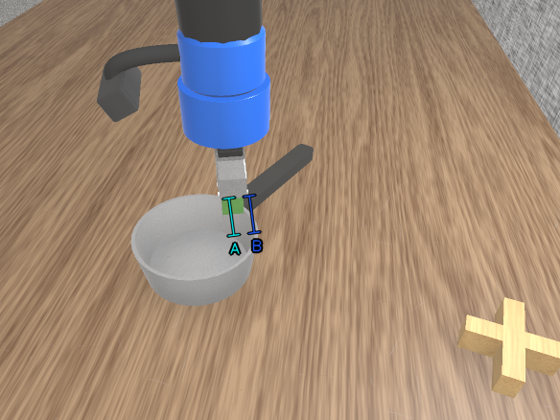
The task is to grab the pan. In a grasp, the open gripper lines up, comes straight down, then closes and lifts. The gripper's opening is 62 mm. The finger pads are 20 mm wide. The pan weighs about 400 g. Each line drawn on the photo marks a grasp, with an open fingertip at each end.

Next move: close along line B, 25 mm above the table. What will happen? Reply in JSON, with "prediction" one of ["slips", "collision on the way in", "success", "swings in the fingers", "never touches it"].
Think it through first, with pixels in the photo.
Open fingertips: (249, 195) and (254, 232)
Way in: a finger hits the pan at (256, 222).
Answer: {"prediction": "collision on the way in"}
